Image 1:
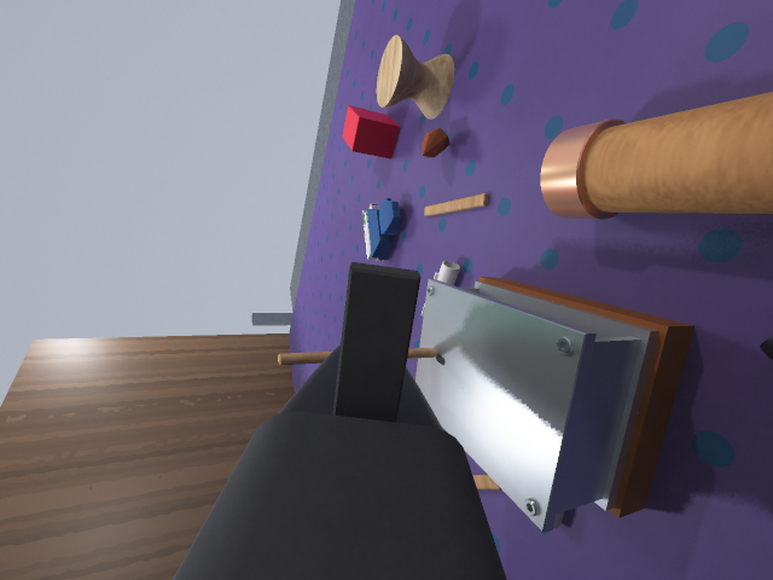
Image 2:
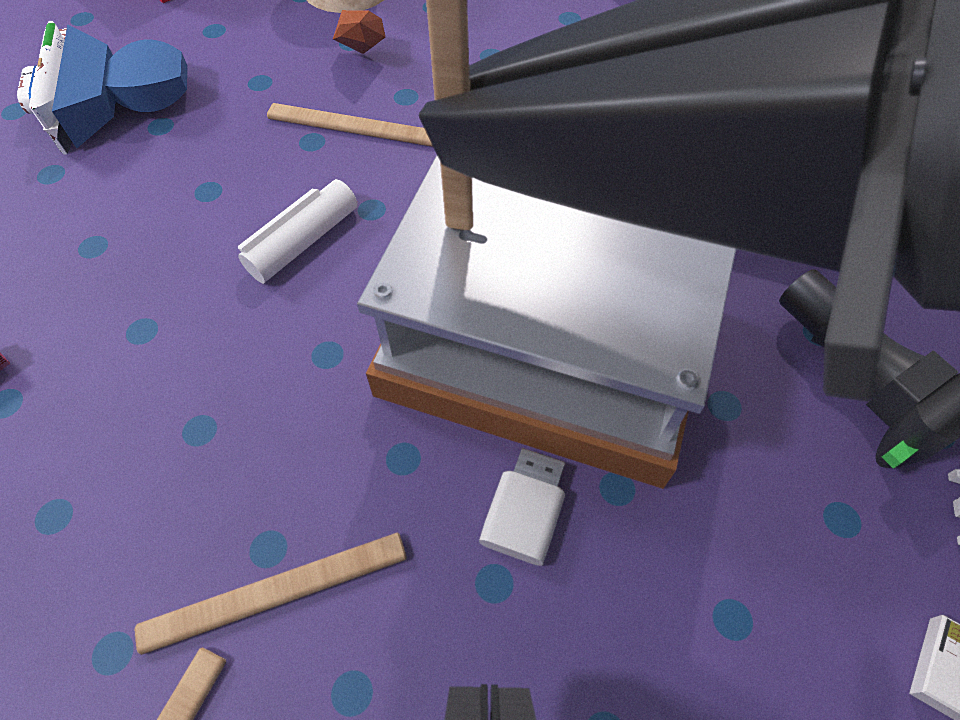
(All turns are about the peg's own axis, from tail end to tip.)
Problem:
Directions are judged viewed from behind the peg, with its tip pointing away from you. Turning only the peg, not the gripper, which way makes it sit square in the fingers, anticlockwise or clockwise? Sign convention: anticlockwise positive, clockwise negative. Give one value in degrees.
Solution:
-12
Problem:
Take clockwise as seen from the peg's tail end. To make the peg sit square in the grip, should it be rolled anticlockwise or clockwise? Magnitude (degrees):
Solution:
12° clockwise
